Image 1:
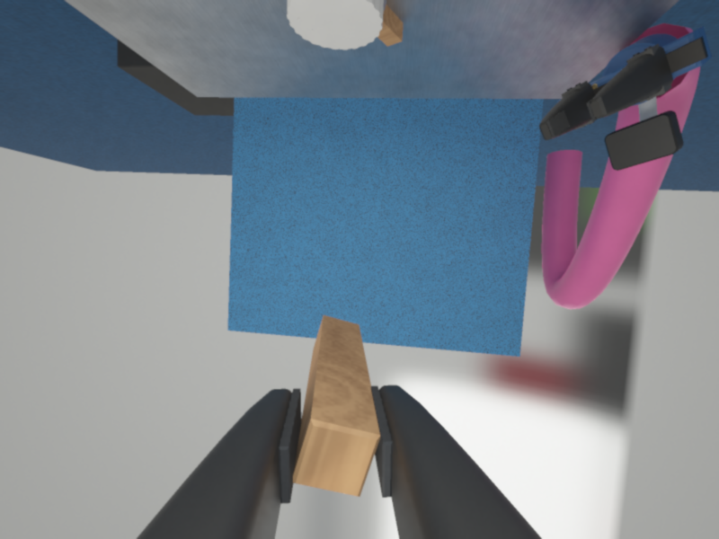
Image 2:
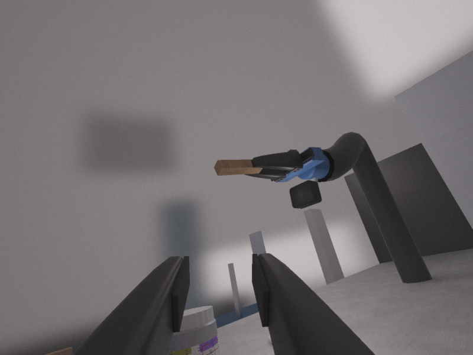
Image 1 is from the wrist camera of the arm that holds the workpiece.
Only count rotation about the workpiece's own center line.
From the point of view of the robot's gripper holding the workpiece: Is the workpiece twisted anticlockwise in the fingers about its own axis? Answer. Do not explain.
No
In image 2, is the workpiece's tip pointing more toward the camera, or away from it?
Toward
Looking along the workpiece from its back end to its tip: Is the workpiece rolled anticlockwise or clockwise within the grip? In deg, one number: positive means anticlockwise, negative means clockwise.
-17
